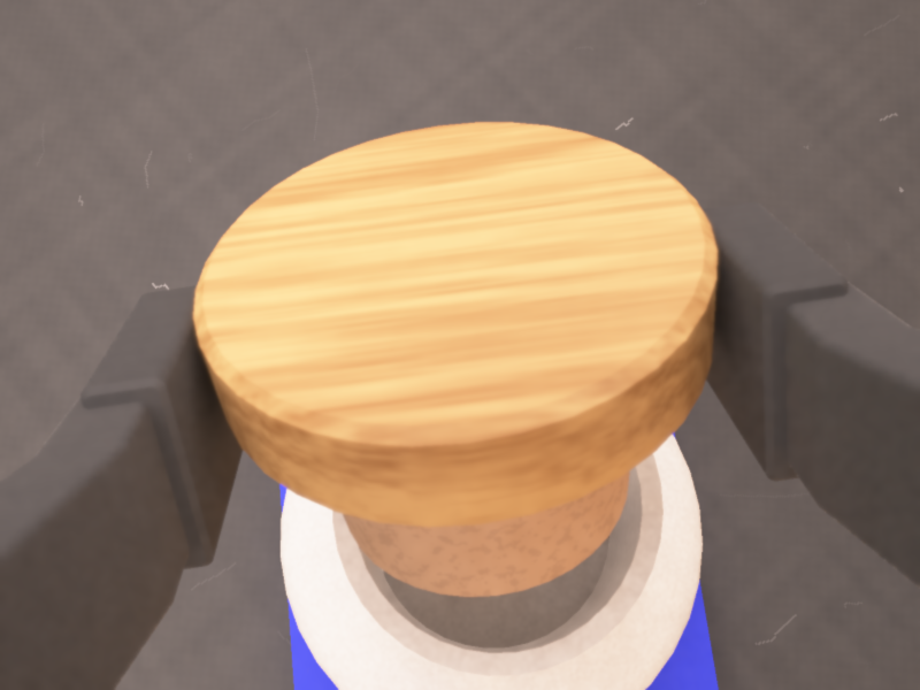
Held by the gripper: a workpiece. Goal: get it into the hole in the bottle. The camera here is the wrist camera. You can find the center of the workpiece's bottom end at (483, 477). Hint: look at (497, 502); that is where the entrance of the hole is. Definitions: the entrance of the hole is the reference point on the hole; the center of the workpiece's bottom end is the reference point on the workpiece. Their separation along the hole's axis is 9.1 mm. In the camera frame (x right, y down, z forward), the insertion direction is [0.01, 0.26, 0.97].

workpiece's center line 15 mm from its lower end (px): (467, 365)
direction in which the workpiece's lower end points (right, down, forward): [0.12, 0.75, 0.65]
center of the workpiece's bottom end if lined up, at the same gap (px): (499, 492)
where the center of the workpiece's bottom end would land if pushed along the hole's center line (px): (482, 488)
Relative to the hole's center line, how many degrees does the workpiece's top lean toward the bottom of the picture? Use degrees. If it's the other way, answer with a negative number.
-34
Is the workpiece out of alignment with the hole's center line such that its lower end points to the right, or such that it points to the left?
right
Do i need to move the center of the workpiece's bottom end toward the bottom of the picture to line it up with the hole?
yes
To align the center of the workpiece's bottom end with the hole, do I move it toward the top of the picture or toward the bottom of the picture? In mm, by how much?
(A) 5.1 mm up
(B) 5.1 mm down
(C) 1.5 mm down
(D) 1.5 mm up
C
